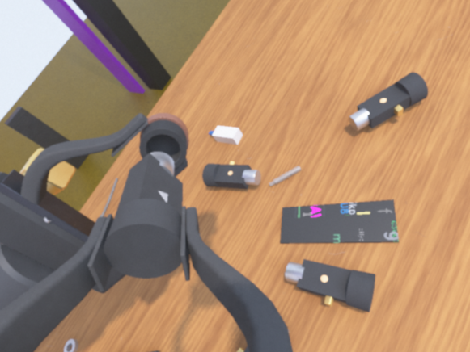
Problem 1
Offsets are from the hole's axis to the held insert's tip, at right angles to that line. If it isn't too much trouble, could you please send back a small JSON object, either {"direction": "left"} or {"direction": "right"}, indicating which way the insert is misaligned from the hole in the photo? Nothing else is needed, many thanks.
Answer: {"direction": "left"}

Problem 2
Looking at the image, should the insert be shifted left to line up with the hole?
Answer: No

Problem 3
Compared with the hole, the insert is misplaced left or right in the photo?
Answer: Left

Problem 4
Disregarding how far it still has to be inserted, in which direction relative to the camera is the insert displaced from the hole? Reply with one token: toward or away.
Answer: away
